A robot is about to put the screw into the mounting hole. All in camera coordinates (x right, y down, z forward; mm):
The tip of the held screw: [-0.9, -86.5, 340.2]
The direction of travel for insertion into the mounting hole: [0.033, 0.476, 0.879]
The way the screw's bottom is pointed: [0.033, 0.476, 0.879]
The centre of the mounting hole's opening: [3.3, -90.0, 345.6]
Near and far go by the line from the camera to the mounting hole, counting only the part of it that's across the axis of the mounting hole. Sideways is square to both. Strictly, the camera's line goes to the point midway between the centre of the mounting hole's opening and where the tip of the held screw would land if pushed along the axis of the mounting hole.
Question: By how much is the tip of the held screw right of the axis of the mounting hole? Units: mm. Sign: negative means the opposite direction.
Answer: -4
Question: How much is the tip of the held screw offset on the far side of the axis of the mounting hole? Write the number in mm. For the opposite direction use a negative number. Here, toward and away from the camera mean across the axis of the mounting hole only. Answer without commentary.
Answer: -6
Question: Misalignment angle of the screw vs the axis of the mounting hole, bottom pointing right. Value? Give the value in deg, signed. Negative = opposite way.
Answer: 0
